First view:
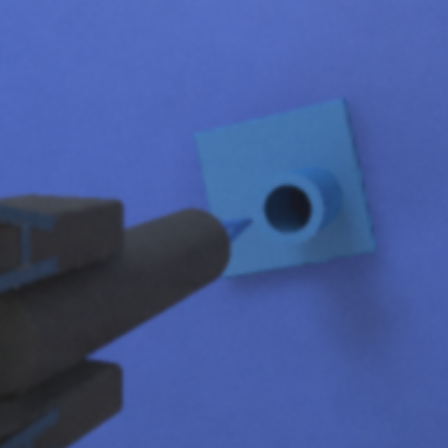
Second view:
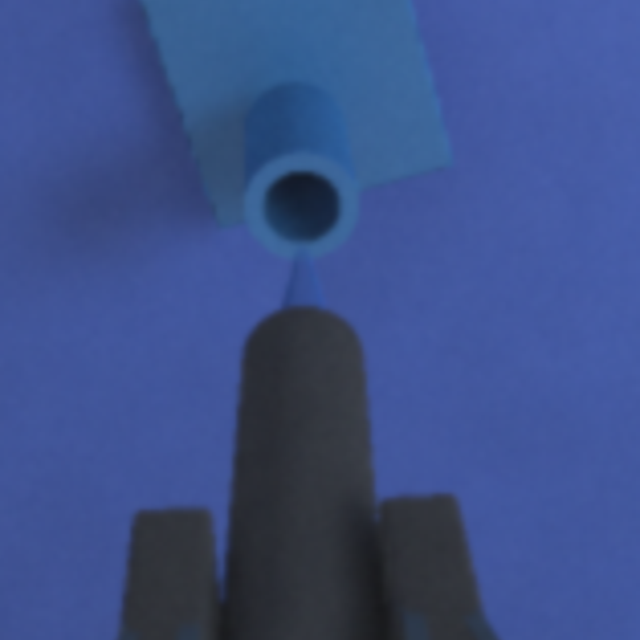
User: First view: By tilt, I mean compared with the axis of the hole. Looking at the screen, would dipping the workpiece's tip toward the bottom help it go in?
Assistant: Yes

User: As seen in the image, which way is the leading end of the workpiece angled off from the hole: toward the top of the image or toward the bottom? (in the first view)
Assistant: top

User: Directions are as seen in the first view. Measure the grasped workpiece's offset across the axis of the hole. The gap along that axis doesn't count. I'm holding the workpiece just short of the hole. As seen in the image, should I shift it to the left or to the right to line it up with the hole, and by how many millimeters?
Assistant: To the right, 4.4 mm

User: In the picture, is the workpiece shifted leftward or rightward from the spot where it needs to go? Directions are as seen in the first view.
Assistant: It's shifted leftward.

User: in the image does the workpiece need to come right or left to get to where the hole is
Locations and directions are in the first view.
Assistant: right

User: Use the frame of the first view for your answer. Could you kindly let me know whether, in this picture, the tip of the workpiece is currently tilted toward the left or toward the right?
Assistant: The tip is tilted toward the right.

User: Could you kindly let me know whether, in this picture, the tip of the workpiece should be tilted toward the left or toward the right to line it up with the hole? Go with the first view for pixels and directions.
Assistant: The tip should be tilted toward the left.
